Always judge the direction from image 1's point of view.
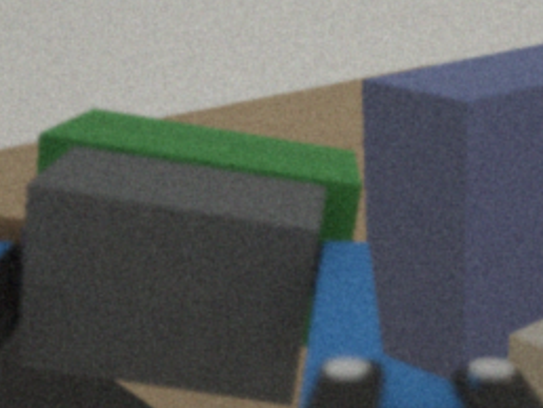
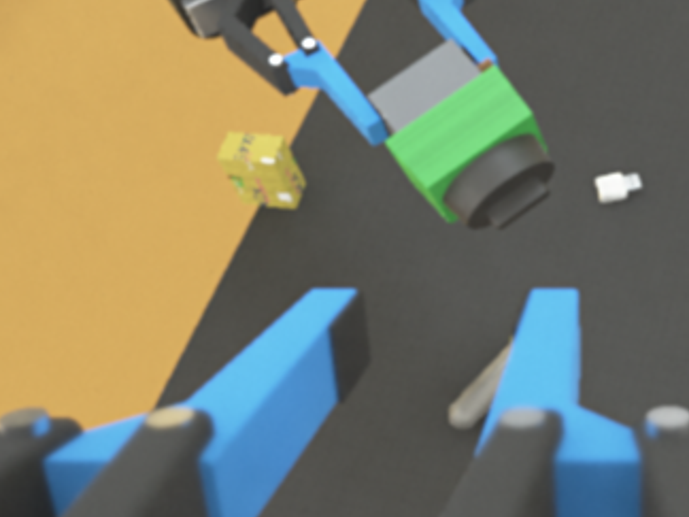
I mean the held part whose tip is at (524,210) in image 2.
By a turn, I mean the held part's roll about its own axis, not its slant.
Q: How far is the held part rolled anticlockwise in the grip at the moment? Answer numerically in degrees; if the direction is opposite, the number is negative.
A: -10
